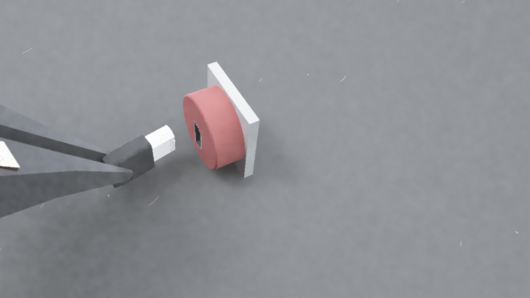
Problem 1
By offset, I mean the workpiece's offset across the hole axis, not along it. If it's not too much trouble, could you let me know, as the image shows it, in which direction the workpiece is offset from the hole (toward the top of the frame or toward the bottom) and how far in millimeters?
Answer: Toward the top of the frame, 5 mm
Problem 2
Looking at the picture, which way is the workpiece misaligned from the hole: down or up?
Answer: Up
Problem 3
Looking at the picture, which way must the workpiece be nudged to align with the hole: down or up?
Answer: Down
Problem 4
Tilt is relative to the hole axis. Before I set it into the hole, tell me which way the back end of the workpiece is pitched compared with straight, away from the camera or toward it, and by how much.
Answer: Toward the camera by 8°
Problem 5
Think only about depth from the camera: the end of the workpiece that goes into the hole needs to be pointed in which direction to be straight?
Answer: Toward the camera
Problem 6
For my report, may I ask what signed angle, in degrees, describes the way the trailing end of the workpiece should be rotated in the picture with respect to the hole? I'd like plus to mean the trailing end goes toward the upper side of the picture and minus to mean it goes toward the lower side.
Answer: +9°
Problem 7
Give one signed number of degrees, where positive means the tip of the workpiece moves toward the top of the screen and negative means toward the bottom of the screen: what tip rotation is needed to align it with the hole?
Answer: -9
